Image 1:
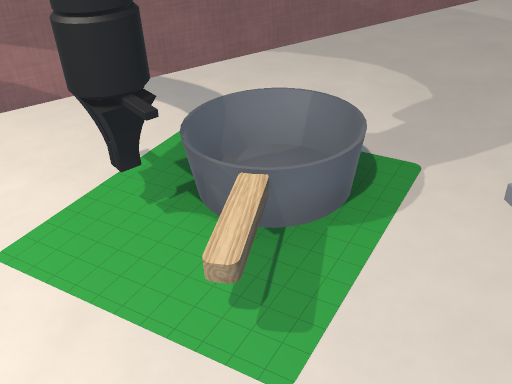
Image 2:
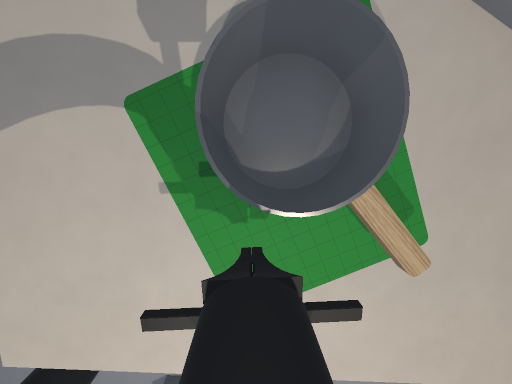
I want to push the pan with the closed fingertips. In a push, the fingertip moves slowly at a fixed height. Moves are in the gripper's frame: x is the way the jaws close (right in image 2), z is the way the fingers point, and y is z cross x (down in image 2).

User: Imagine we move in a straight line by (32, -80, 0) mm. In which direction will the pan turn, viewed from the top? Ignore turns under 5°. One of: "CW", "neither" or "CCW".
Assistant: neither
